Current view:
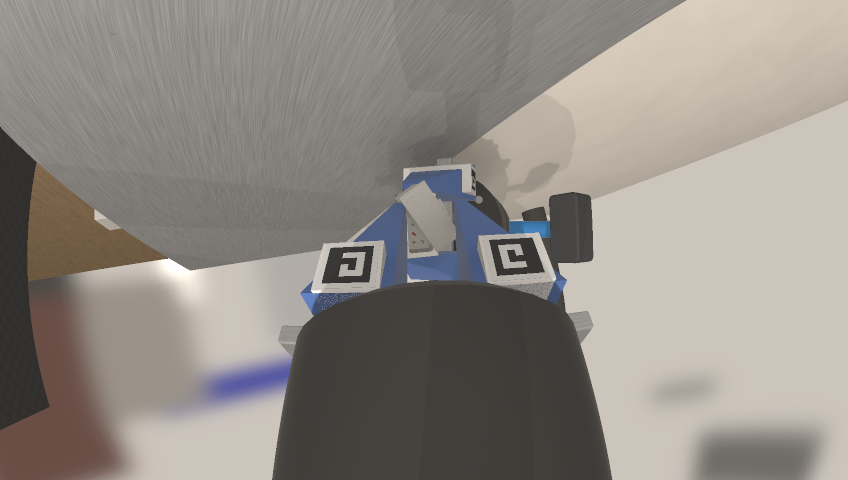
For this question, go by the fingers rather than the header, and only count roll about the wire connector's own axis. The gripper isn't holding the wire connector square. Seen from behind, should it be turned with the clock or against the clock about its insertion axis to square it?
It should be turned with the clock.
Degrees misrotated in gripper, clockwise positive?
-32°
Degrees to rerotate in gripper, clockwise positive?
+32°
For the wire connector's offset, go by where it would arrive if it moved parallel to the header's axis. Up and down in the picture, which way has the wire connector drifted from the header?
Up
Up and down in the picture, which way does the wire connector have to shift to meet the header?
Down
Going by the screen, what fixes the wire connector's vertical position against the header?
Bring it lower
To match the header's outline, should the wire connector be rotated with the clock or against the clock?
with
